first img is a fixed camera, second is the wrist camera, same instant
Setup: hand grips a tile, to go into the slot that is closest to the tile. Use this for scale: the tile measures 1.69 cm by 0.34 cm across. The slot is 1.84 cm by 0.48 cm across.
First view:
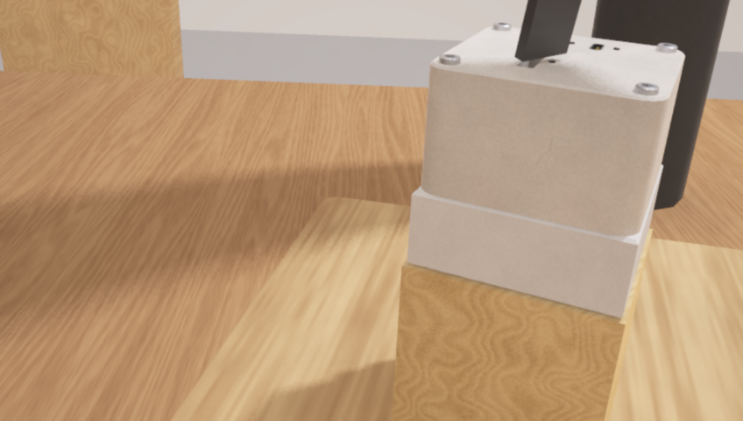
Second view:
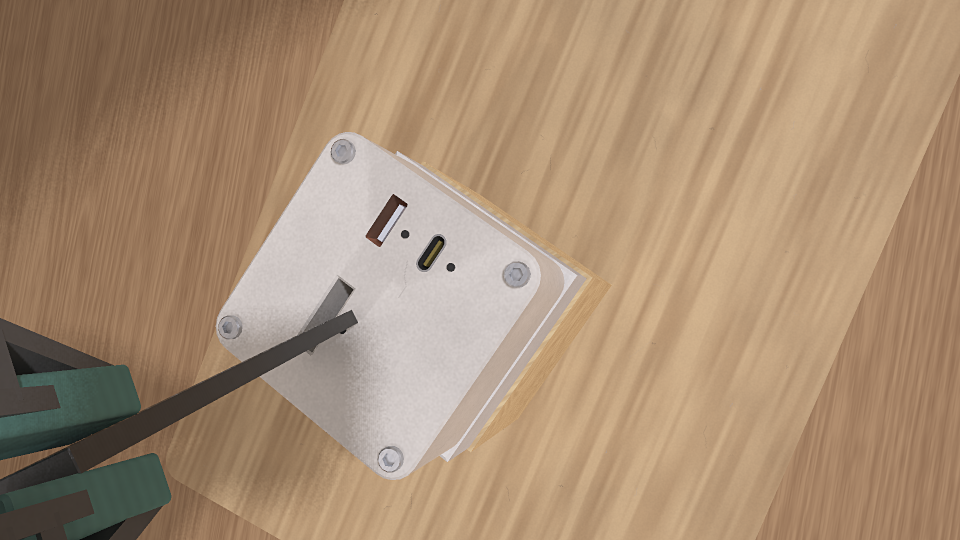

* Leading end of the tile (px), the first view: (540, 55)
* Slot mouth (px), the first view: (531, 59)
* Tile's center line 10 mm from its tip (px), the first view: (549, 21)
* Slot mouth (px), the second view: (324, 315)
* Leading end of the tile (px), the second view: (325, 330)
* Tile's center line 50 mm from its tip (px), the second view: (202, 392)
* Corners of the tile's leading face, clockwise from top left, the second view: (292, 337), (352, 309), (358, 322), (298, 350)
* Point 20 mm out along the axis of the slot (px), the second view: (280, 316)
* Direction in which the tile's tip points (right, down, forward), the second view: [0.21, -0.13, 0.97]
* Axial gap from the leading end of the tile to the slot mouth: 0.19 cm
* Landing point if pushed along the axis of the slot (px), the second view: (328, 329)
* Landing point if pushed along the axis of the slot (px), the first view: (539, 62)
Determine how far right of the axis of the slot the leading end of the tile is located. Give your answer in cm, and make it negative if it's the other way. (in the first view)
0.25
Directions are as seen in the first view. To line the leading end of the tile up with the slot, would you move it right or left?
Left
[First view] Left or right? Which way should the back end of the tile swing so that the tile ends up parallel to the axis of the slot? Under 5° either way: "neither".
Left
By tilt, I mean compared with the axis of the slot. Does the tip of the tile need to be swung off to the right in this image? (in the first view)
Yes.
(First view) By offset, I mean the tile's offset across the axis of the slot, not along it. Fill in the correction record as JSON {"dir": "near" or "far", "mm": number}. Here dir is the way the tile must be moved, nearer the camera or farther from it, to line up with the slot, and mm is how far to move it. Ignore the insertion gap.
{"dir": "far", "mm": 2.7}
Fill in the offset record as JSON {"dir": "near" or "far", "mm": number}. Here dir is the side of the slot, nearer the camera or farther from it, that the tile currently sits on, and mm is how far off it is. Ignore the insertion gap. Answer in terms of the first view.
{"dir": "near", "mm": 2.7}
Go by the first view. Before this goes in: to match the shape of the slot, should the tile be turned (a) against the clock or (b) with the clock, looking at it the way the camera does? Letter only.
a
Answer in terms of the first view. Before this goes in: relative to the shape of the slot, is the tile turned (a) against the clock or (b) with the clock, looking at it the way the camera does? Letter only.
b
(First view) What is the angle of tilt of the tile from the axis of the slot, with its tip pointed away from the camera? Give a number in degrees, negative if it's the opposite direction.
9
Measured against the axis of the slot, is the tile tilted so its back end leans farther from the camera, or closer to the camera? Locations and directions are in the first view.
Closer
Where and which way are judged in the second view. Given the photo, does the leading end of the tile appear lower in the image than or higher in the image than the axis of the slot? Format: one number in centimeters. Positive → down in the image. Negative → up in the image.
0.35
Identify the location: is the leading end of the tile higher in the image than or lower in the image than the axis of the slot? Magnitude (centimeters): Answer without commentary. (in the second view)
Lower, 0.35 cm
